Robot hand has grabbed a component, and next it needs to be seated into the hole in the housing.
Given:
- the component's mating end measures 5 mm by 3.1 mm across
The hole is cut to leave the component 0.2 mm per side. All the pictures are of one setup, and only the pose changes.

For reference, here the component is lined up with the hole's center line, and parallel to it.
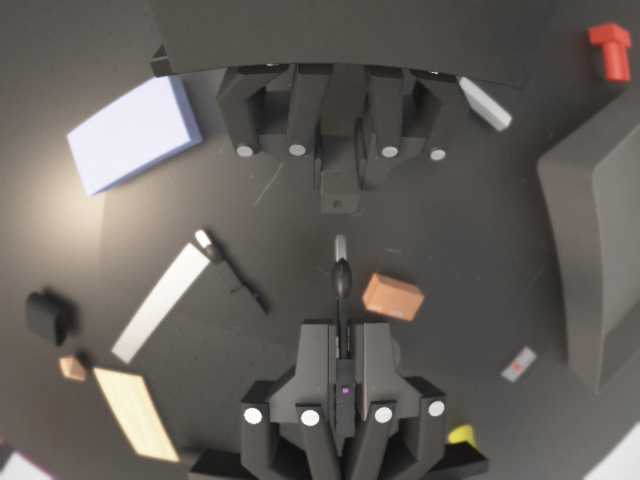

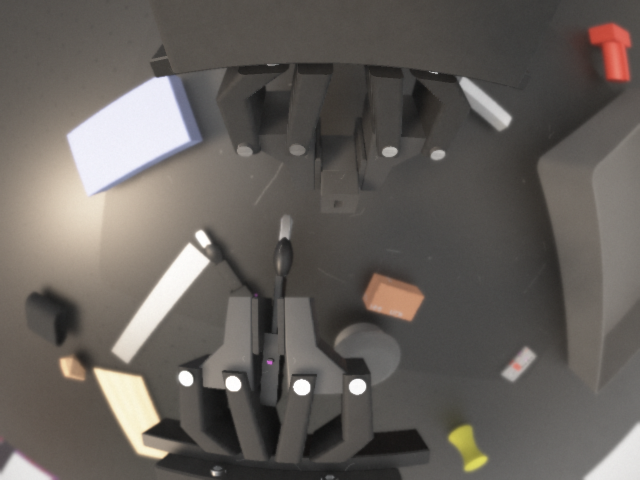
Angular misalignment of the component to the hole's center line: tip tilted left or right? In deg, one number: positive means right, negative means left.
+5

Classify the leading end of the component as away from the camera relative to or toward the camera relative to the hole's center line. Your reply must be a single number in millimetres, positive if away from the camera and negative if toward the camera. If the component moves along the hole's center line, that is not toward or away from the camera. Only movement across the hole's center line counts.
+1.1

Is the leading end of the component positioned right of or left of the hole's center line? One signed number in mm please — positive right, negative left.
-17.2

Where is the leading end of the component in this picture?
(287, 216)

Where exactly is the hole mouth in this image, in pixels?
(339, 204)

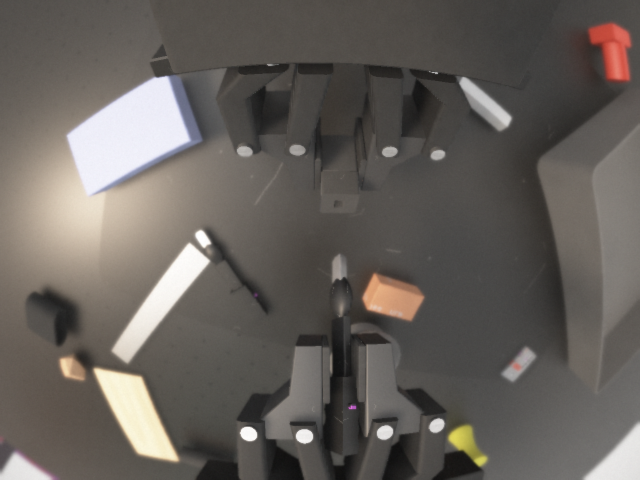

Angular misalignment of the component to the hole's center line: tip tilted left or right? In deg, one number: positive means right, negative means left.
+1

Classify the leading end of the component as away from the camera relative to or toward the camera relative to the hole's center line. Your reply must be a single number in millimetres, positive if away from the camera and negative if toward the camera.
+3.3

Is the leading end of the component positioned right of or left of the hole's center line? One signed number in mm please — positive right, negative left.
-0.3

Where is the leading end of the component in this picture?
(340, 256)

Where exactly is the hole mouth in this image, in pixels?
(339, 204)

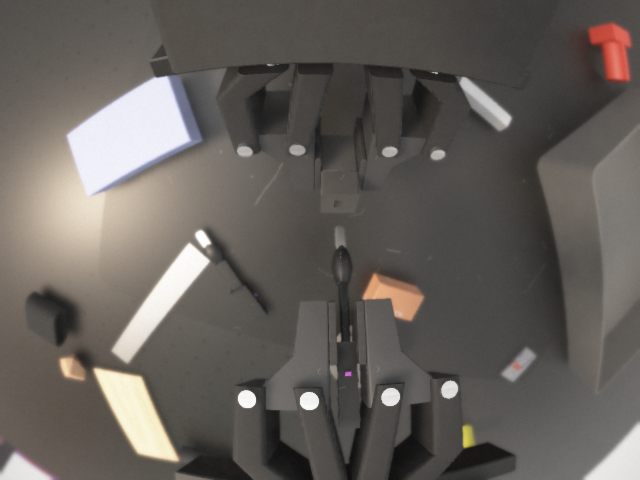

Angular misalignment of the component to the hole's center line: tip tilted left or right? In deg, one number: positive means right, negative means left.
-1

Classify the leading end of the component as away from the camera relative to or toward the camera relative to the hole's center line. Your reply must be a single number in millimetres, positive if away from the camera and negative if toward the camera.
+1.3

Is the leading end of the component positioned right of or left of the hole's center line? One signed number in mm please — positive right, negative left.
-0.1

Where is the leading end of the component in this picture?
(339, 228)

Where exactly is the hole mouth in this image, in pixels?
(339, 204)

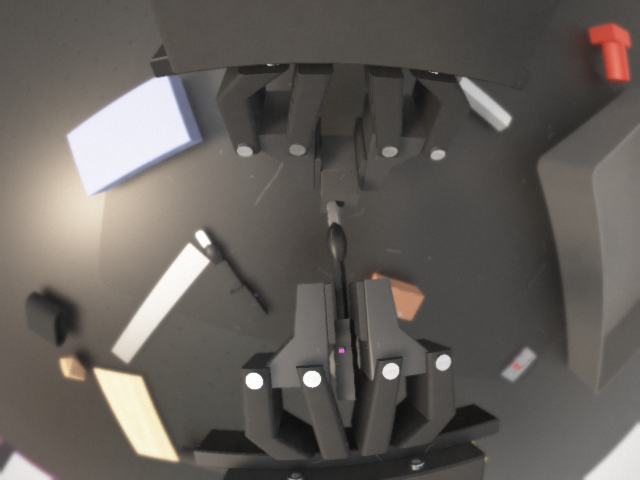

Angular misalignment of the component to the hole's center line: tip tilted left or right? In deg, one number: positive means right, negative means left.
-4

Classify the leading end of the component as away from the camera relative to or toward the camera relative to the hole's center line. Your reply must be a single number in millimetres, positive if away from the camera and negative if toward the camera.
-1.4

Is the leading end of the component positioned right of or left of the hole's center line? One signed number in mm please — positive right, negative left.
-2.1

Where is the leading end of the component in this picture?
(332, 203)

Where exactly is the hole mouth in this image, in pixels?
(339, 204)

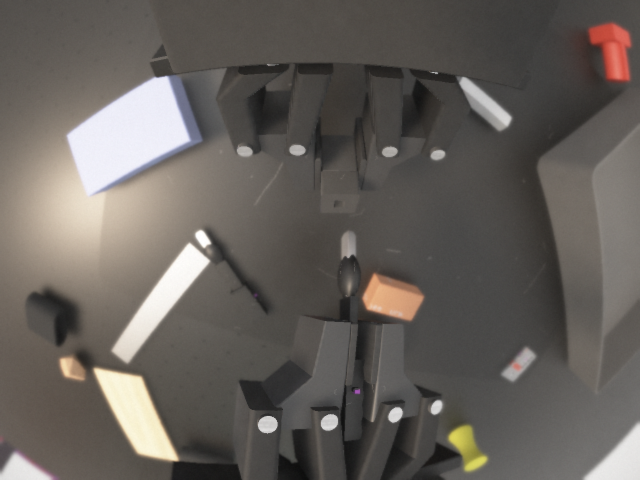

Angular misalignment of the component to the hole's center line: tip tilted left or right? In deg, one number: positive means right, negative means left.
+2

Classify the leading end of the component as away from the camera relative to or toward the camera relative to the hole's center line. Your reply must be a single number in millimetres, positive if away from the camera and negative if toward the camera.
-3.2

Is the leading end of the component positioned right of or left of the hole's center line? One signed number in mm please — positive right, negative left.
+2.8

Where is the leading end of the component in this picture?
(349, 232)

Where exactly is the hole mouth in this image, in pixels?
(339, 204)
